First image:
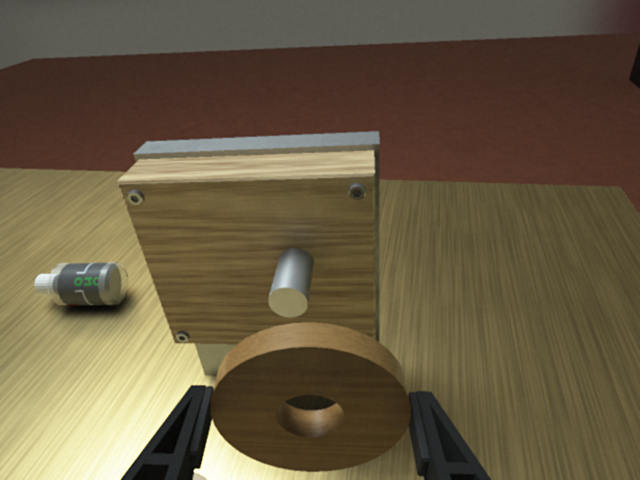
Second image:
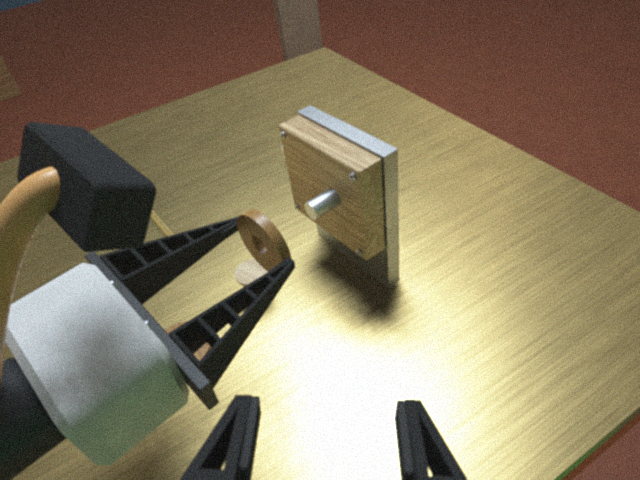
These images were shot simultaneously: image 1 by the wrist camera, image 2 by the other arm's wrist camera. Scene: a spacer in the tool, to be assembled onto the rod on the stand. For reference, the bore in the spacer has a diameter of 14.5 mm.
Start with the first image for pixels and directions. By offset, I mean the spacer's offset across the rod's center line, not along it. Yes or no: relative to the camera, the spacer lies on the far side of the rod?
No

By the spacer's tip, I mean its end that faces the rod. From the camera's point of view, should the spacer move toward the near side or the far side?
Toward the far side.

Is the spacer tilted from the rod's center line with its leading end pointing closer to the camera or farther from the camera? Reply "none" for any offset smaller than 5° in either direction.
none

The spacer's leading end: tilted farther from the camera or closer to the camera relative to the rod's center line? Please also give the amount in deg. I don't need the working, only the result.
farther, 1.3°

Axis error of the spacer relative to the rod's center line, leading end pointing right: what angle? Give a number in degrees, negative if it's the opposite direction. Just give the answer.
-4.5

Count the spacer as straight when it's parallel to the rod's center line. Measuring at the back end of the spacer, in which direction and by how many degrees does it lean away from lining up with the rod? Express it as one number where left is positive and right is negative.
-4.5°
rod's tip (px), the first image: (287, 302)
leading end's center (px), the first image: (310, 390)
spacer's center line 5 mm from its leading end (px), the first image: (310, 409)
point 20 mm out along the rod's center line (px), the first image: (277, 351)
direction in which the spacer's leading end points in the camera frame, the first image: [0.02, -0.55, 0.83]
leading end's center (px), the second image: (268, 239)
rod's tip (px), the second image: (310, 211)
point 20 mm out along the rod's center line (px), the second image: (286, 226)
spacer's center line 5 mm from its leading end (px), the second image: (261, 244)
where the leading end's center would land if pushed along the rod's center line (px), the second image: (320, 208)
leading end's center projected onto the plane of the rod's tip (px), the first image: (324, 278)

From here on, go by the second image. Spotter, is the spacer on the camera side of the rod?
Yes

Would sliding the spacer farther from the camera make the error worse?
No
